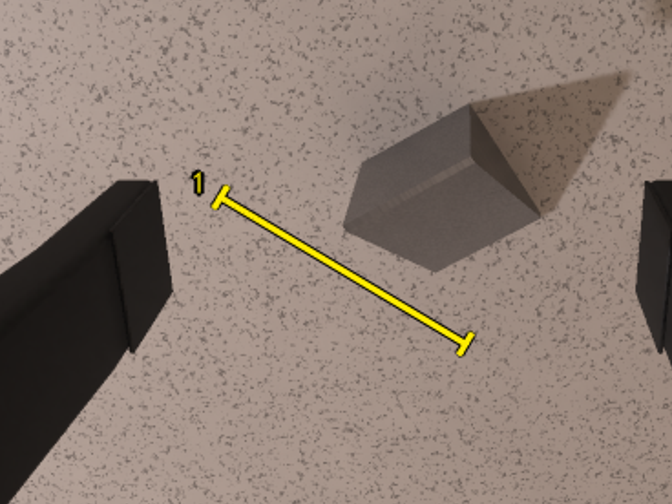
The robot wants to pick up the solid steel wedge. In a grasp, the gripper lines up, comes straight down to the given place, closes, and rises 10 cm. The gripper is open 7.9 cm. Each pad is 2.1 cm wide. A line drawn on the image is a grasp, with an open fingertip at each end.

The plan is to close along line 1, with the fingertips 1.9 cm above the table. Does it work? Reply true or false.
false
